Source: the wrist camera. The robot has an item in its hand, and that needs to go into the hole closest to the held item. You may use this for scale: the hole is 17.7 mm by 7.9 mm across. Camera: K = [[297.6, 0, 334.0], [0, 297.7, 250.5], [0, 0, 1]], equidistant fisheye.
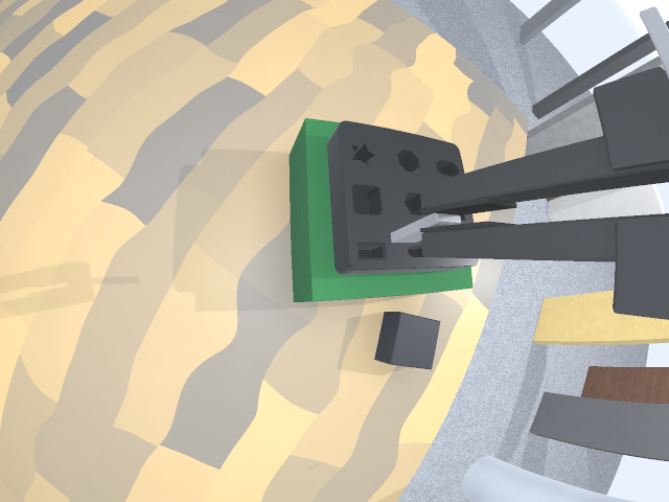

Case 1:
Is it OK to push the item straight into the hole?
Yes. It's lined up and straight, so push it straight in.
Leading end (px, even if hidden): (402, 238)
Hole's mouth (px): (371, 250)
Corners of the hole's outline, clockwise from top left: (358, 244), (383, 244), (384, 257), (359, 257)
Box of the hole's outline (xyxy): [358, 244, 384, 257]
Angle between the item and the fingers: 10°
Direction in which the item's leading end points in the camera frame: [-0.33, 0.18, 0.93]
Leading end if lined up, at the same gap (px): (402, 238)
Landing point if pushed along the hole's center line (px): (371, 251)
